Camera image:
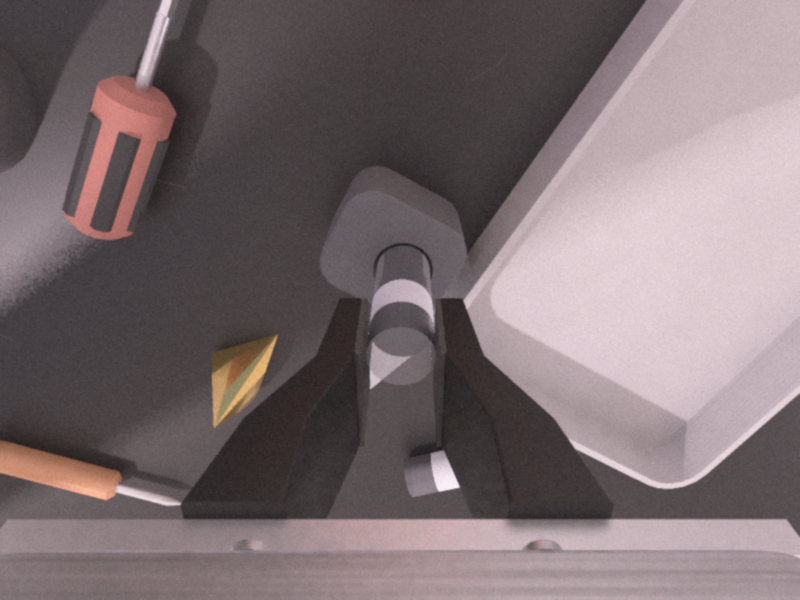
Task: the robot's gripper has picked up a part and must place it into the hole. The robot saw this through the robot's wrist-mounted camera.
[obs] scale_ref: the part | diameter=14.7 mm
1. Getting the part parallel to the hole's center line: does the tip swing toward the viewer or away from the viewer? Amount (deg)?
0 degrees

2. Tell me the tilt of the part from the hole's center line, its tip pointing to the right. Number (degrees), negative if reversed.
0

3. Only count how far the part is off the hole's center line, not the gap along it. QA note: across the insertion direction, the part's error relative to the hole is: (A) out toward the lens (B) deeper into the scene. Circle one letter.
A

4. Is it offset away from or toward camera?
Toward
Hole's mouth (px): [402, 270]
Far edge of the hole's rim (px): [402, 297]
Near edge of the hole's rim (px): [403, 242]
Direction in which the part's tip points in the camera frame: [0.00, -0.46, 0.89]
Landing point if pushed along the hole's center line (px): [403, 264]
